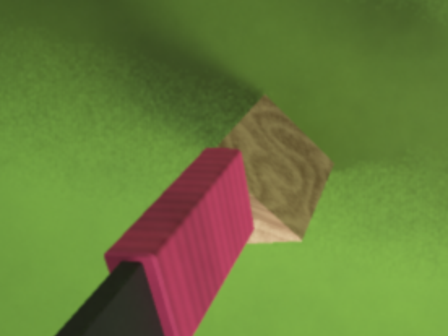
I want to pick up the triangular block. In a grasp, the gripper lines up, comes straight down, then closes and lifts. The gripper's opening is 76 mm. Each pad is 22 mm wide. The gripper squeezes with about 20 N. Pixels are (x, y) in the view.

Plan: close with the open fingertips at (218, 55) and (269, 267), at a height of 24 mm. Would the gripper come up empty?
No
